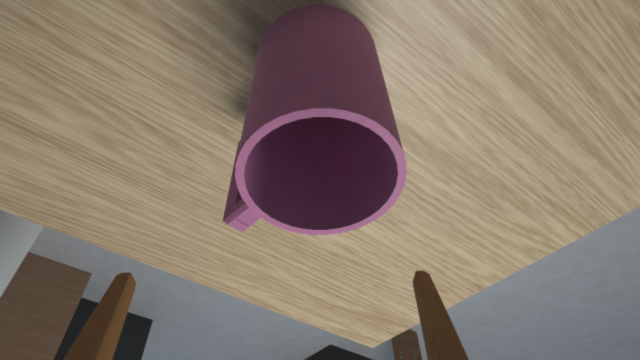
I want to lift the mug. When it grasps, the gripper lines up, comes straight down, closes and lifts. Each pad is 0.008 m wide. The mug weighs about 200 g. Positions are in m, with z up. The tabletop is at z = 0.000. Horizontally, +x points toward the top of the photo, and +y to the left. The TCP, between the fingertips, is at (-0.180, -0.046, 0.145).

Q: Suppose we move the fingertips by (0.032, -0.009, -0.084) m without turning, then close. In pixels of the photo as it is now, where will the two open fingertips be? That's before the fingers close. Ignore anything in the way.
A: (195, 50) and (408, 52)

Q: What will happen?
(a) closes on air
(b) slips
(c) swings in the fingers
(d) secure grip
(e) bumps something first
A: b

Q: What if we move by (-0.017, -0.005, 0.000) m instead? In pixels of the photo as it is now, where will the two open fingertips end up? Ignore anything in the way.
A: (164, 307) and (420, 305)

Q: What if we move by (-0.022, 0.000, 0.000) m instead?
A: (153, 315) and (404, 313)

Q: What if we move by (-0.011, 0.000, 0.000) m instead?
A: (143, 297) and (408, 295)

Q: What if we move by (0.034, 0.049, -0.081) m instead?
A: (43, 51) and (264, 53)

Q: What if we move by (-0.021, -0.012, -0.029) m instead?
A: (204, 244) and (421, 243)
